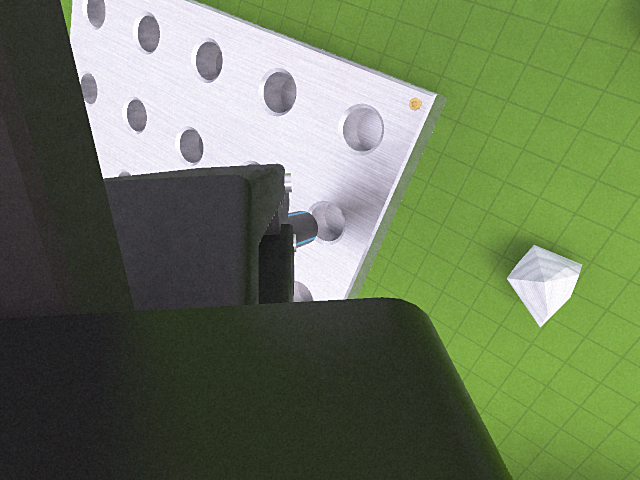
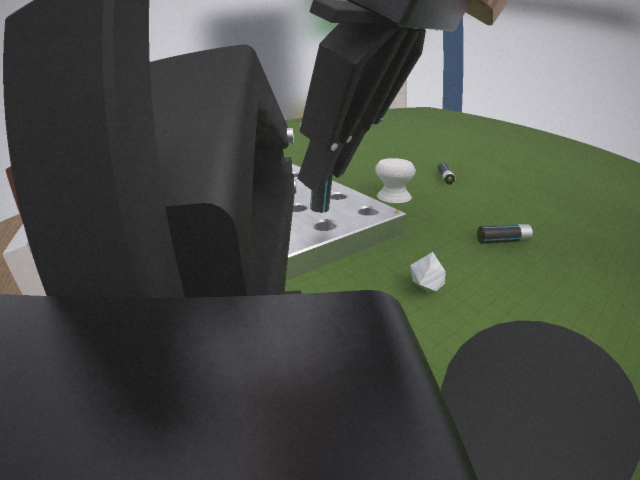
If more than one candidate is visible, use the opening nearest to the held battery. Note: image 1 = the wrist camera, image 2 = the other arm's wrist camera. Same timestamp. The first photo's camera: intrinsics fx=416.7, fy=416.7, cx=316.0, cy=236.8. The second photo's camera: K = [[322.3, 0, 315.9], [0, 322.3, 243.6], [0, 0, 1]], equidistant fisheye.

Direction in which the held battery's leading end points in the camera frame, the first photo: [0.40, -0.14, 0.90]
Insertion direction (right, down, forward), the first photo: [0.50, -0.22, 0.84]
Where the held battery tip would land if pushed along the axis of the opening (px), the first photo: x=316, y=222
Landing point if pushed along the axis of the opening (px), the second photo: x=320, y=223
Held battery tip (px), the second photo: x=319, y=209
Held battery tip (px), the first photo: x=302, y=227
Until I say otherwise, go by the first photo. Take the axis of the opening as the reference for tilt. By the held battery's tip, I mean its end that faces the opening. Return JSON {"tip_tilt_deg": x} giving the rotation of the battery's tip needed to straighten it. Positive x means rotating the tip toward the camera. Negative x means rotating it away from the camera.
{"tip_tilt_deg": 7}
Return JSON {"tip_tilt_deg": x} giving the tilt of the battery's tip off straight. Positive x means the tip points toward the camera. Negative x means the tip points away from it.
{"tip_tilt_deg": -7}
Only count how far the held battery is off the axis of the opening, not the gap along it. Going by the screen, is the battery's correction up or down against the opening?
The correction is down on the screen.
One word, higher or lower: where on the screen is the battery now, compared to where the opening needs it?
higher
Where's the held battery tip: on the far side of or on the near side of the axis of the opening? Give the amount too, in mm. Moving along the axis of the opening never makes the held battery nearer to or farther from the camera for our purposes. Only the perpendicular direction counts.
Far side, 3.8 mm
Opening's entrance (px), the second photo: x=324, y=224
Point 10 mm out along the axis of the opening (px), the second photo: x=324, y=212
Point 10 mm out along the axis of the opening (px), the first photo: x=313, y=227
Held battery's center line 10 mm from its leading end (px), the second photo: x=320, y=196
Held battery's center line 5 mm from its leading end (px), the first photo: x=297, y=229
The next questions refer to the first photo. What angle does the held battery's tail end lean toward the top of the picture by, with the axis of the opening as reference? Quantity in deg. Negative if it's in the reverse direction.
+2
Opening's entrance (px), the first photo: x=325, y=223
